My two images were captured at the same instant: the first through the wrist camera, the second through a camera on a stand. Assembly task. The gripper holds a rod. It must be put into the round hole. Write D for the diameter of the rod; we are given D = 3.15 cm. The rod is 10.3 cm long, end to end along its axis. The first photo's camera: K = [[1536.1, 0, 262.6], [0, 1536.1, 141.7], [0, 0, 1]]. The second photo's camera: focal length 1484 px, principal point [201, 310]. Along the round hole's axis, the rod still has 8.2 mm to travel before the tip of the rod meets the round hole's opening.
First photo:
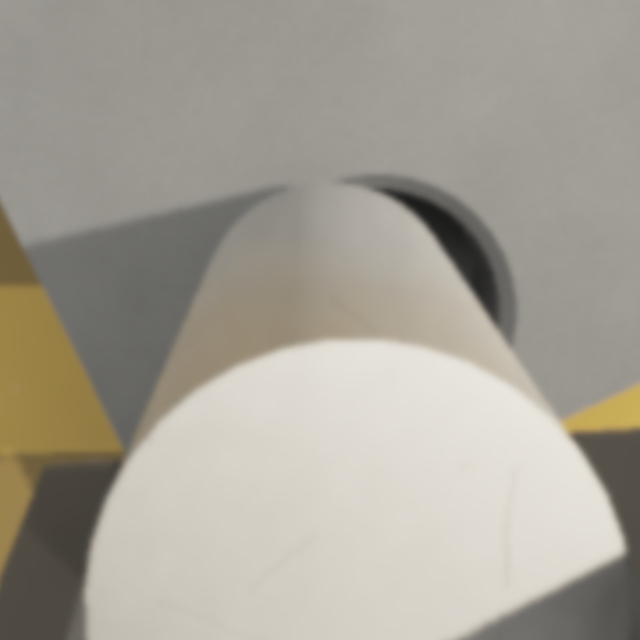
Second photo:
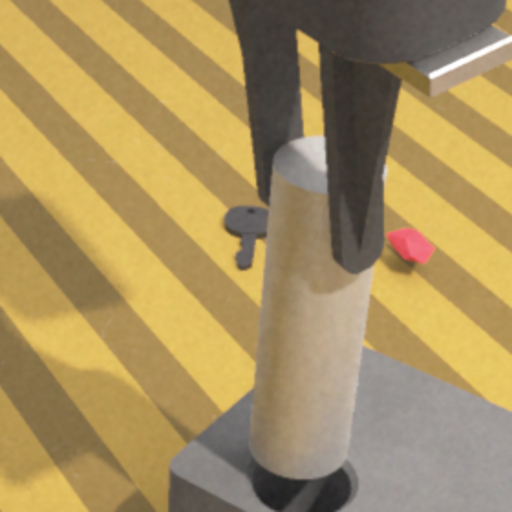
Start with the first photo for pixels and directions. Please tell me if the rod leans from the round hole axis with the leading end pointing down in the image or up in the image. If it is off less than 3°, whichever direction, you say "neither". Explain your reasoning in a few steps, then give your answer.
Leading end at [328, 308]
50 mm back along its center line: [337, 400]
If it were straight, that would be at [334, 402]
The difference has a component of 1.8 px up in the image
At about 10.73 px/mm, that's 1.8 / 10.73 = 0.2 mm
Its rear end leans asin(0.2 / 50) = 0° that way
Answer: neither
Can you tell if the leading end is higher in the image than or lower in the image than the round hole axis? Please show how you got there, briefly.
Leading end at [328, 308], round hole at [378, 311]
Gap along the axis ≈ 8.2 mm
Pushed straight in, it lands at [327, 297]
Its miss has a component of 13.9 px up in the image
Scale that way ≈ 7.64 px/mm
Offset = 13.9 / 7.64 = 1.8 mm
Answer: higher
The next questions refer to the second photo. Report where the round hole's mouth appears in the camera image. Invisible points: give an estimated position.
[301, 478]
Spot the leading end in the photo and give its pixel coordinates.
[298, 445]
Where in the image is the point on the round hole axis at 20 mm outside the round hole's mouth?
[307, 430]
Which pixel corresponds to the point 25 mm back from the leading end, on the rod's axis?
[305, 383]
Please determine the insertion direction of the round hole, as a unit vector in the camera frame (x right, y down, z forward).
[-0.04, 0.81, 0.59]
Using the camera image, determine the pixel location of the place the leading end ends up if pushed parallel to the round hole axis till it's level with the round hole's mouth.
[296, 464]
